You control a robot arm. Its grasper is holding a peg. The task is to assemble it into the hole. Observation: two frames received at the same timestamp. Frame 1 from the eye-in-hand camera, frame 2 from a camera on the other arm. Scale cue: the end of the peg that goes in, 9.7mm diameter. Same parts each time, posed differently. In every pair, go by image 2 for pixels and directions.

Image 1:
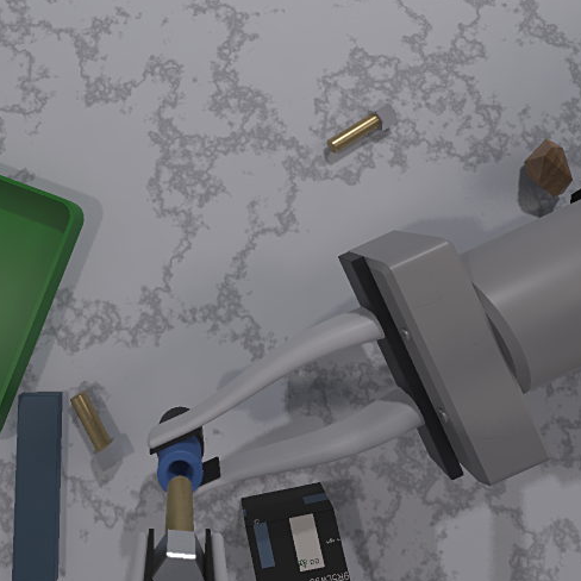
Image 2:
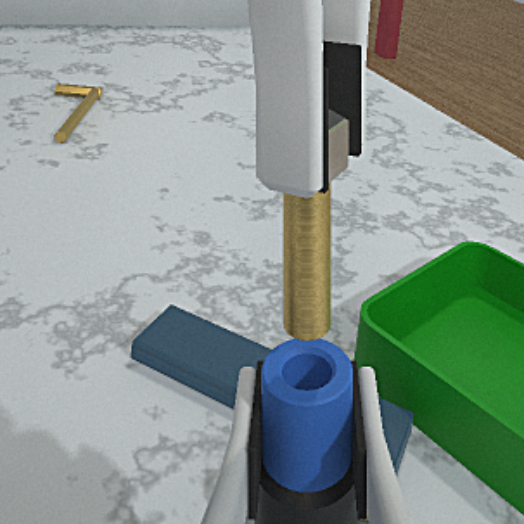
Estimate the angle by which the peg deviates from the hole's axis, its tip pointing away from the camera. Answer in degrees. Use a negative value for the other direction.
0
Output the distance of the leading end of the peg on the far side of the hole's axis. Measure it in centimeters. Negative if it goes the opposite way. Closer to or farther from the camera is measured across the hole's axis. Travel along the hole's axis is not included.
0.0
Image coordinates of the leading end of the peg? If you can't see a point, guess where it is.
(307, 325)
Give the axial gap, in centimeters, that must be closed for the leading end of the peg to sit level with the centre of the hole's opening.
0.9 cm

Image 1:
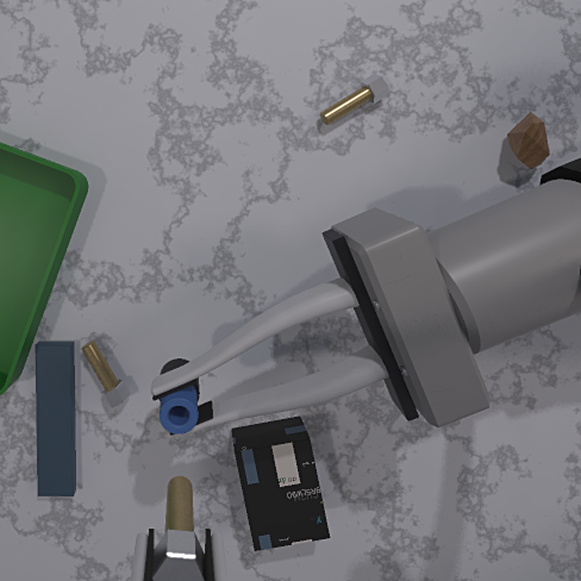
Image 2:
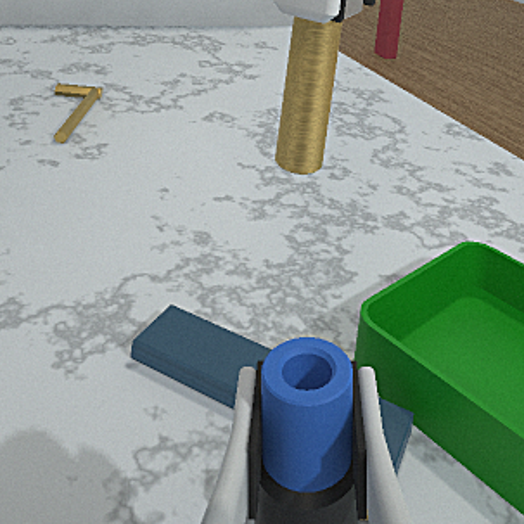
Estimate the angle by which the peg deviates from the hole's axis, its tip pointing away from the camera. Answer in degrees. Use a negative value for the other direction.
+3
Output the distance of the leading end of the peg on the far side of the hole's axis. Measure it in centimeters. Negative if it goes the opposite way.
0.0
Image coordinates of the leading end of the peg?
(298, 163)
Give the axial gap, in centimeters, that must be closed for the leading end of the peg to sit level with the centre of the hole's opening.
4.2 cm

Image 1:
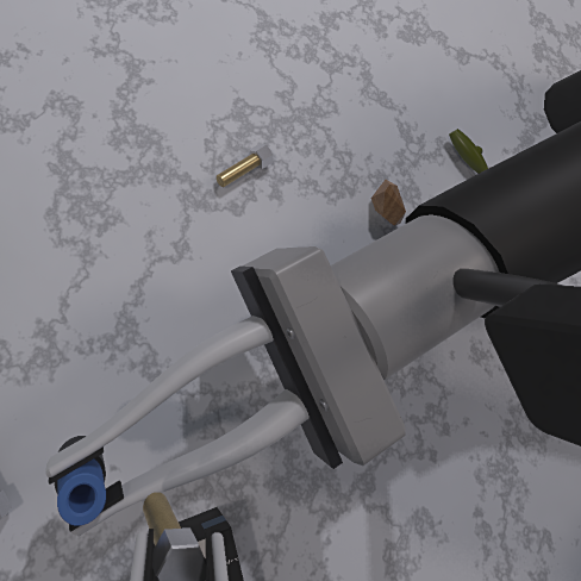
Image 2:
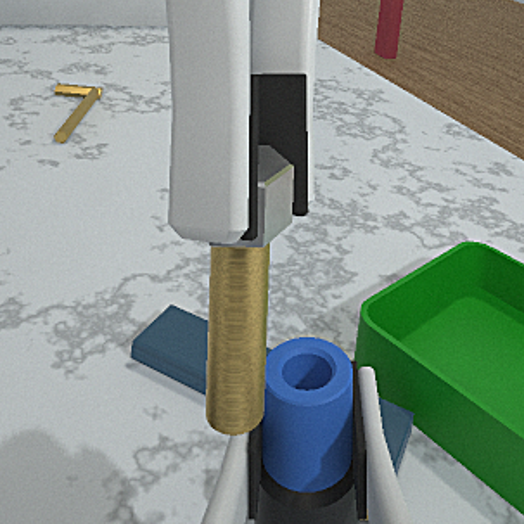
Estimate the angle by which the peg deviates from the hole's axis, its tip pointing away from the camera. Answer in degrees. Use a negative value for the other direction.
+1
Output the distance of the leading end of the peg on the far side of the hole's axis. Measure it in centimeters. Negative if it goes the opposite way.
-2.3
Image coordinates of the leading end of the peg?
(234, 412)
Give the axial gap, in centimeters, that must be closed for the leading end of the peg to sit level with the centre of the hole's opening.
1.1 cm

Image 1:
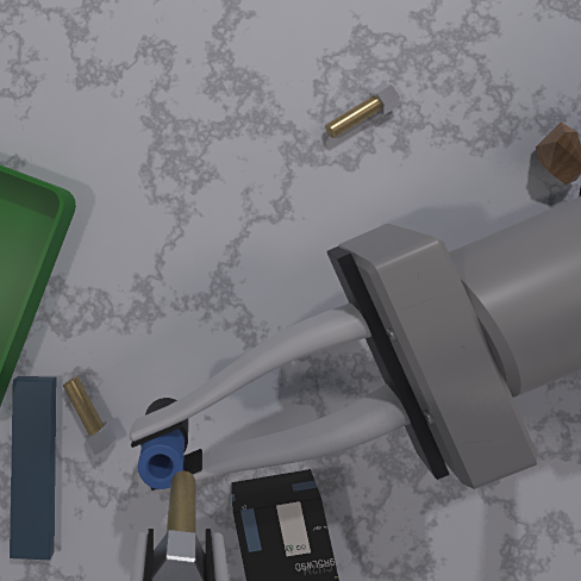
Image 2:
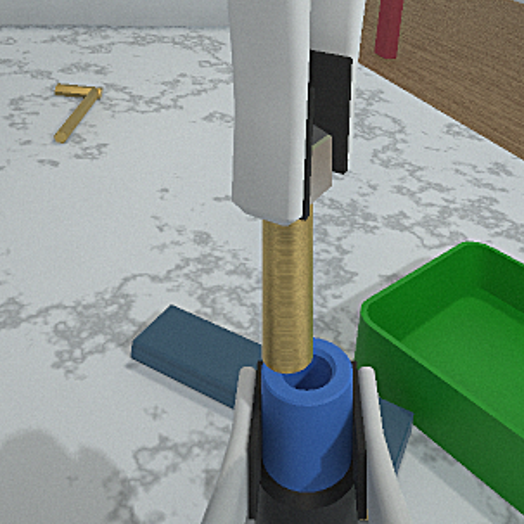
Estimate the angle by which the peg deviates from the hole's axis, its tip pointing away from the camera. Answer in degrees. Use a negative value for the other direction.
0
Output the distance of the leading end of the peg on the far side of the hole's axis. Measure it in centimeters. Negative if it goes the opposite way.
-0.9
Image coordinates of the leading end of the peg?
(287, 356)
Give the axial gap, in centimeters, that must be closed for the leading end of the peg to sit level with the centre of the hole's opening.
0.9 cm

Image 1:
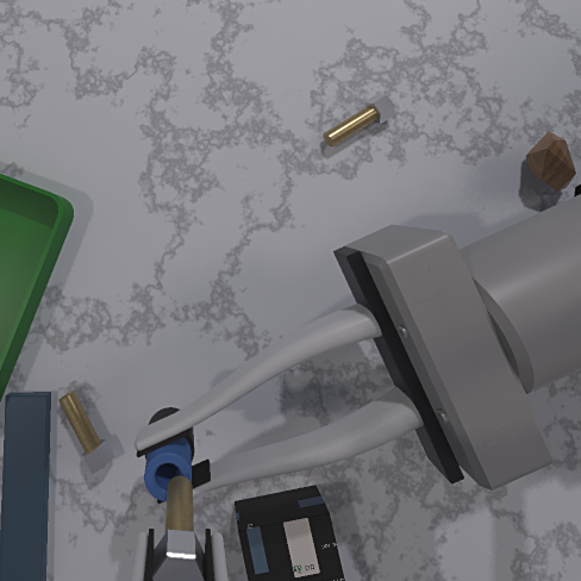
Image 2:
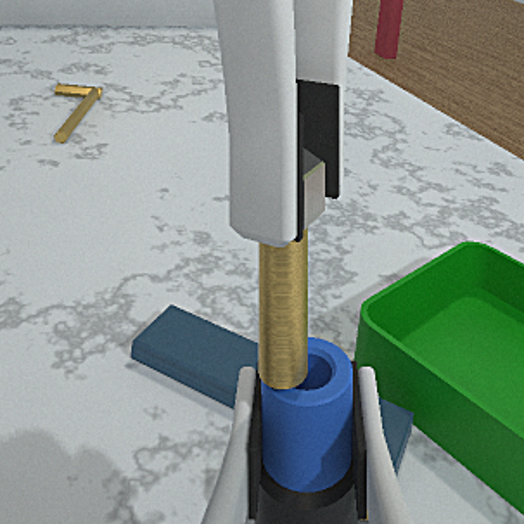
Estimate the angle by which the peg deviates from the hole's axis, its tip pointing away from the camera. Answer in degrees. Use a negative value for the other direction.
0
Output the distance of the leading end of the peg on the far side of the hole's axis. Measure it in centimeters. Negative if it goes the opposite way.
-0.3
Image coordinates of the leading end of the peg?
(283, 372)
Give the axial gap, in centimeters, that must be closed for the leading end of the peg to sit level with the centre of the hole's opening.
0.1 cm
